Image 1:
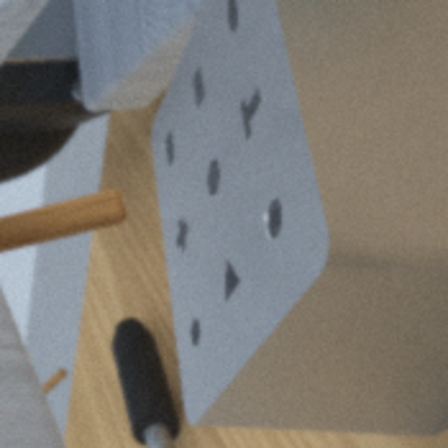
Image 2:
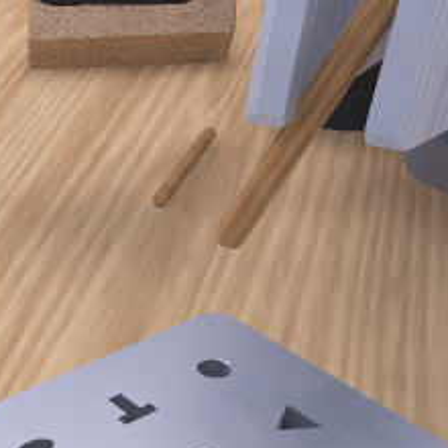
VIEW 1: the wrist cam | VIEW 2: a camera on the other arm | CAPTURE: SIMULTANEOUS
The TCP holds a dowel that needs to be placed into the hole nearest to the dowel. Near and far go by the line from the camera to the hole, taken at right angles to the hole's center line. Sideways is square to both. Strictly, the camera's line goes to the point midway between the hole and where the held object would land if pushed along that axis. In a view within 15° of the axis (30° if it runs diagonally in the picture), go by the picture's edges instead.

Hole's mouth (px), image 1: (273, 218)
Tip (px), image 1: (123, 204)
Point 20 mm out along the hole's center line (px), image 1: (105, 209)
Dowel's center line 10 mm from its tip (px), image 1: (38, 225)
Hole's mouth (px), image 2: (214, 367)
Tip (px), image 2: (226, 241)
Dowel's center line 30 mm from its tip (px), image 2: (358, 40)
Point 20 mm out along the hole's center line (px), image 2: (237, 246)
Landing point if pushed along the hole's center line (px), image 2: (205, 353)
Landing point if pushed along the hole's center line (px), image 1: (285, 213)
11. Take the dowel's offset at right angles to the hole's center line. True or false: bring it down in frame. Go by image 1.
True
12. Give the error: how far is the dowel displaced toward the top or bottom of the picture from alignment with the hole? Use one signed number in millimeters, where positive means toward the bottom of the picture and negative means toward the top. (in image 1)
-0.6 mm
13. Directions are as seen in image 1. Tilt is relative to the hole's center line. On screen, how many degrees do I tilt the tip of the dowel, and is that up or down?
17°, down
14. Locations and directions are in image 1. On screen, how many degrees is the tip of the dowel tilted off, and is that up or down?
17°, up
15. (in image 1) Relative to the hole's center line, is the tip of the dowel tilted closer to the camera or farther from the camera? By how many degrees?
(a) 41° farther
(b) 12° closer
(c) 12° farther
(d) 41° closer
b
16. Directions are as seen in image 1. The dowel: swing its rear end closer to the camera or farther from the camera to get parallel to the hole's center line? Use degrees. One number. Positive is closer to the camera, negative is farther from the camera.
12
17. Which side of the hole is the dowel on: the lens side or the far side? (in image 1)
the lens side
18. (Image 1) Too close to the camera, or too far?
Too close.
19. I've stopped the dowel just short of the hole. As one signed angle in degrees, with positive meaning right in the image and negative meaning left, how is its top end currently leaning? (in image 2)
20°
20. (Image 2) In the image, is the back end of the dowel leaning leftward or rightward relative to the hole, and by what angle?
Rightward, 20°
